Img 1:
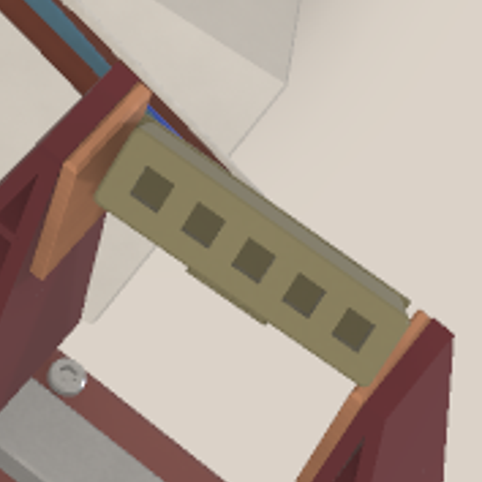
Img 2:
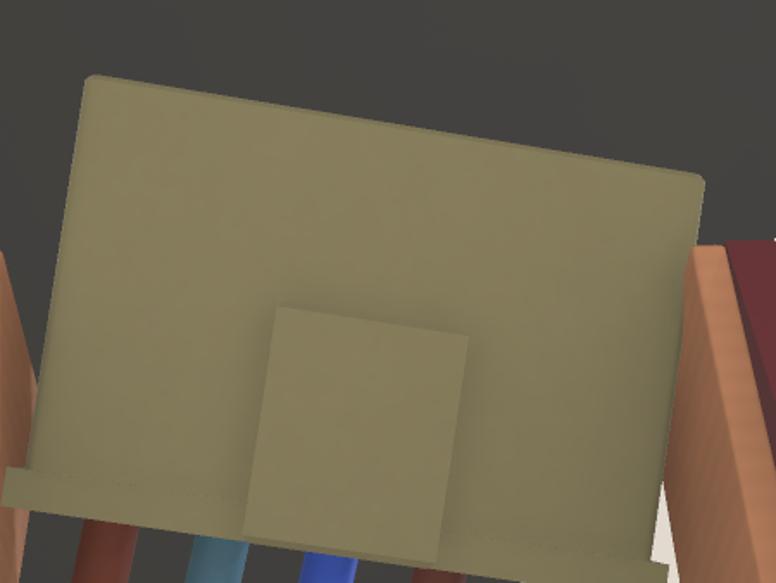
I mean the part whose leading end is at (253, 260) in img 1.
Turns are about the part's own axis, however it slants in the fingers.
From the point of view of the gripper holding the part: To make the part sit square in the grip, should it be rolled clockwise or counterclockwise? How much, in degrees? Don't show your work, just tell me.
3° counterclockwise

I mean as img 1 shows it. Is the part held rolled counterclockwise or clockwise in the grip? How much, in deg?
3° counterclockwise

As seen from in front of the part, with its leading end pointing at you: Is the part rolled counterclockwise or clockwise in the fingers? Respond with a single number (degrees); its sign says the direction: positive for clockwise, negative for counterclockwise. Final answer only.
-3

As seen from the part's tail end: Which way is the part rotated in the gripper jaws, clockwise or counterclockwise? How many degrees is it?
3° clockwise
